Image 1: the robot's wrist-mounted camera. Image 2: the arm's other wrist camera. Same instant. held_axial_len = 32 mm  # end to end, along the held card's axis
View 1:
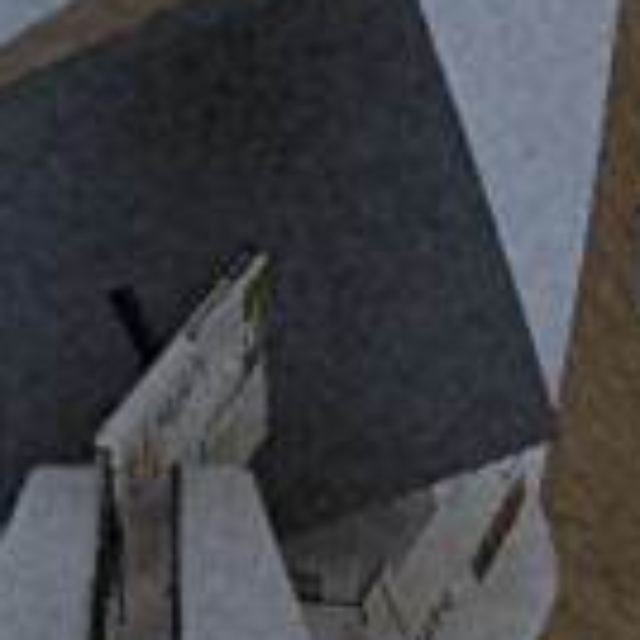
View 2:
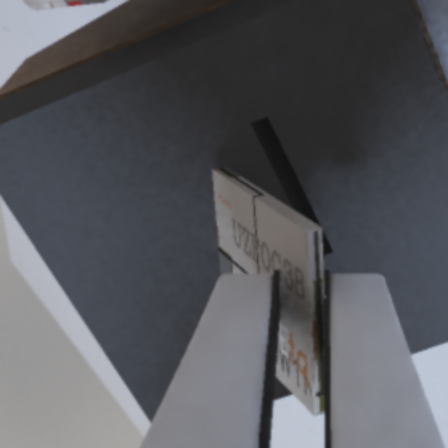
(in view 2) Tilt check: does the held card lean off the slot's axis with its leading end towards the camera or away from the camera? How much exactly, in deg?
Away, 15°
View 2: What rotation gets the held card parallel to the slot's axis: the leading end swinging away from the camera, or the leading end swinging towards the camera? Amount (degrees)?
Towards, 15°
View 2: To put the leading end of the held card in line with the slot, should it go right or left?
Right
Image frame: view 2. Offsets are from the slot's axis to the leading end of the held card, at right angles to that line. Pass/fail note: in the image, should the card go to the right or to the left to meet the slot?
To the right
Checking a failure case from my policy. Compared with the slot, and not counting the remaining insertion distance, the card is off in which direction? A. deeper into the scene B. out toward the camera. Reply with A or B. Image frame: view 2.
A
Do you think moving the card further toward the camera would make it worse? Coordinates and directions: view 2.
No
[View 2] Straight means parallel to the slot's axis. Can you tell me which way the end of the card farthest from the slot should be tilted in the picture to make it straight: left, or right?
Left
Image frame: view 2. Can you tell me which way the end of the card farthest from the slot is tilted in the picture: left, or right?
Right
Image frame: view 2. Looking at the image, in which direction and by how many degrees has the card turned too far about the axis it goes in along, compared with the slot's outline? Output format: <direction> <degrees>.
clockwise 23
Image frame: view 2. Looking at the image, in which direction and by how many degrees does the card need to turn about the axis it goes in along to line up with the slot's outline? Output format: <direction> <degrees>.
counterclockwise 23
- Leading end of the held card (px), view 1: (257, 345)
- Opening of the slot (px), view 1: (163, 379)
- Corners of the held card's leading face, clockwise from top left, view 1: (247, 249), (266, 253), (265, 432), (248, 427)
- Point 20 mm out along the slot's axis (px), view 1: (161, 474)
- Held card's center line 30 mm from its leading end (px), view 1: (126, 528)
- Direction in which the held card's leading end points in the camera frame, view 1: [0.44, -0.56, 0.70]
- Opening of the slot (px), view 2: (293, 190)
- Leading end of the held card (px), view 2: (224, 246)
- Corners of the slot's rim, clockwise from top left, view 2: (250, 123), (267, 116), (333, 252), (317, 258)
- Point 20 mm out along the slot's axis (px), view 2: (289, 260)
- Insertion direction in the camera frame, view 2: [0.00, -0.46, 0.89]
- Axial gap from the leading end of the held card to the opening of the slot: 4.9 mm
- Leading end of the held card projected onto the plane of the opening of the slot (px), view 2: (227, 229)
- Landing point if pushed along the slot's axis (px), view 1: (254, 325)
